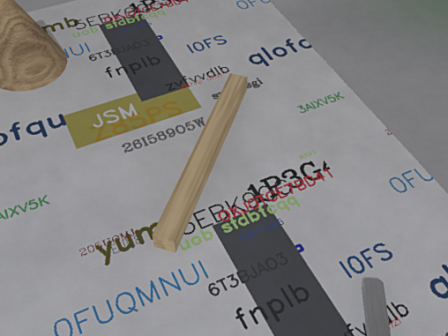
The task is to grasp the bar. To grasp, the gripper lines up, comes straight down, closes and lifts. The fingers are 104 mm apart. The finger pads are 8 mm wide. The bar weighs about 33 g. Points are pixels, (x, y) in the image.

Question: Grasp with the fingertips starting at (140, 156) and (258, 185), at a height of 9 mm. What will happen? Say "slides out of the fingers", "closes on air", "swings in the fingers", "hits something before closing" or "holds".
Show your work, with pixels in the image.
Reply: Way in: clear.
The fingers overlap it by 8 mm from their tips.
Width at the pads: 17 mm
Once gripped, the pads press on it head-on.
Weight: about 33 g
Center of mass: (205, 152), 21 mm horizontally from the middle of where it's gripped
The pads can hold that.
Answer: holds
